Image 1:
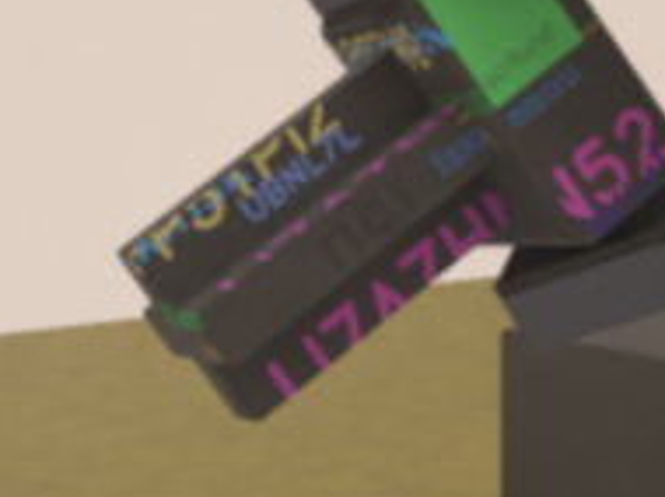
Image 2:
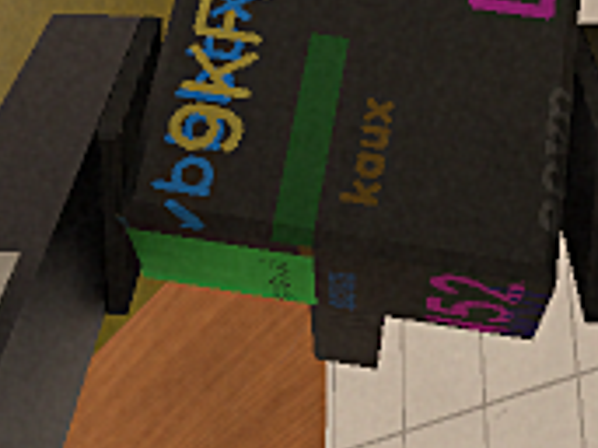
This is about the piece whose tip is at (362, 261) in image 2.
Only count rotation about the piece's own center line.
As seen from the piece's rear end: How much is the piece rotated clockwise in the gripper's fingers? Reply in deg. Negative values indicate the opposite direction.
8
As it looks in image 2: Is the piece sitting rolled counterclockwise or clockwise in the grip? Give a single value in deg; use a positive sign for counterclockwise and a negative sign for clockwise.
-8
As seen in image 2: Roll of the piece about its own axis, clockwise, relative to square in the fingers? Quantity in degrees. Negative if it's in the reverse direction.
8
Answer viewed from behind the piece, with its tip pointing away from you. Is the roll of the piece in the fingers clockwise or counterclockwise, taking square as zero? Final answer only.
clockwise
